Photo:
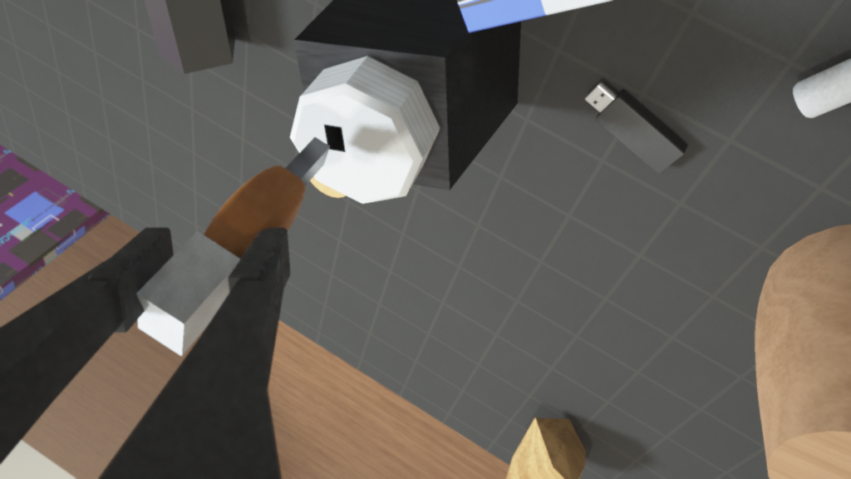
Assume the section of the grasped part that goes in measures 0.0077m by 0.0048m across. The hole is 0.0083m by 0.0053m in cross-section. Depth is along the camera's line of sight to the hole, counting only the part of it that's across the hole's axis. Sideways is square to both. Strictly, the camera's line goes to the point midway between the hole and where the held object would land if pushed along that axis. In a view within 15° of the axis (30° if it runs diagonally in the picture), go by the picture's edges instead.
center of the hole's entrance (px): (334, 138)
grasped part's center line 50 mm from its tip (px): (198, 283)
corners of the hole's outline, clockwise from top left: (323, 124), (341, 126), (345, 152), (328, 149)
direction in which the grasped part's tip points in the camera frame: [0.45, -0.67, 0.60]
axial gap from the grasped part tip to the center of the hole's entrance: 6.6 mm
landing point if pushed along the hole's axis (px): (330, 136)

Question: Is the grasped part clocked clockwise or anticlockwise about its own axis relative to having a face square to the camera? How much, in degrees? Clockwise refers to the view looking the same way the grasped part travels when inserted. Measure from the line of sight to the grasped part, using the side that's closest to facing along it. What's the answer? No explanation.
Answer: anticlockwise, 16°

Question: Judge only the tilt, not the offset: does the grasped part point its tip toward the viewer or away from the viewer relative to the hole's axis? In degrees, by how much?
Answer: toward, 8°

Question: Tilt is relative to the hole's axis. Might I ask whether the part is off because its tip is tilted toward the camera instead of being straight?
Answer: Yes

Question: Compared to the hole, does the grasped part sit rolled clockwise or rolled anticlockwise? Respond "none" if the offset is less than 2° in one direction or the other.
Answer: clockwise

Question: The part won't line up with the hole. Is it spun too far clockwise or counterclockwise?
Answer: It's spun 25° too far clockwise.

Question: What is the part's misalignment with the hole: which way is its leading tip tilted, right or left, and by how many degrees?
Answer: Right, 4 degrees

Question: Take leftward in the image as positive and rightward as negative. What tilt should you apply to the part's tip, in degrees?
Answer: 4°

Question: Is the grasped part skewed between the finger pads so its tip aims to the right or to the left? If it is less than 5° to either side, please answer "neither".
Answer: right

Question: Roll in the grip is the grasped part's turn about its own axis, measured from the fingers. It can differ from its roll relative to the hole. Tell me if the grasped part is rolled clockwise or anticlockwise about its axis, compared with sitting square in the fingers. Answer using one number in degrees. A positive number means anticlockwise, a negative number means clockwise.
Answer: -20
